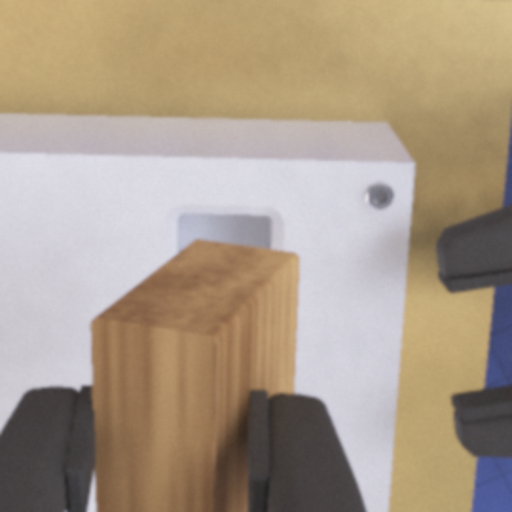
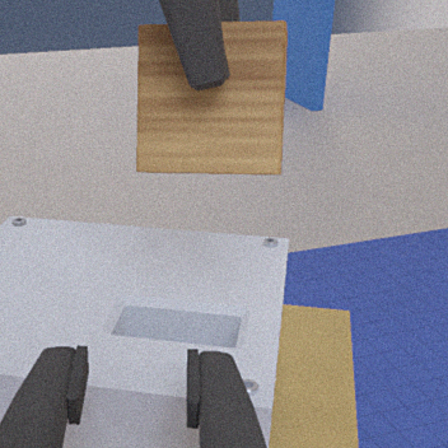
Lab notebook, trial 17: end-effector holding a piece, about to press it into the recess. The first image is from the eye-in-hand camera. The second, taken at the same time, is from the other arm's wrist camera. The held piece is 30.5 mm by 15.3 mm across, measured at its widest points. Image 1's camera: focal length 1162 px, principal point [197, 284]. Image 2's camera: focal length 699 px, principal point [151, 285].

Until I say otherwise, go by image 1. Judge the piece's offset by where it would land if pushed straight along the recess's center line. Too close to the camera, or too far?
Too close.
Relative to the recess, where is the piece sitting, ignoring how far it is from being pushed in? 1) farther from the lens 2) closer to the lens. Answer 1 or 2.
2
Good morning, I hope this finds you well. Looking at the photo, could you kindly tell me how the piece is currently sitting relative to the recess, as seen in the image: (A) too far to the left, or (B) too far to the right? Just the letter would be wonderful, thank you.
B
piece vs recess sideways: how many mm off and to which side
3.3 mm, right
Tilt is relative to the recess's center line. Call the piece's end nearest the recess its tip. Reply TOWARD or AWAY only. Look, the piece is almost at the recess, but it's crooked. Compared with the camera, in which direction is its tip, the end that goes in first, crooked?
TOWARD
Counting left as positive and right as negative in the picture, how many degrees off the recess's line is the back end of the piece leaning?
20°
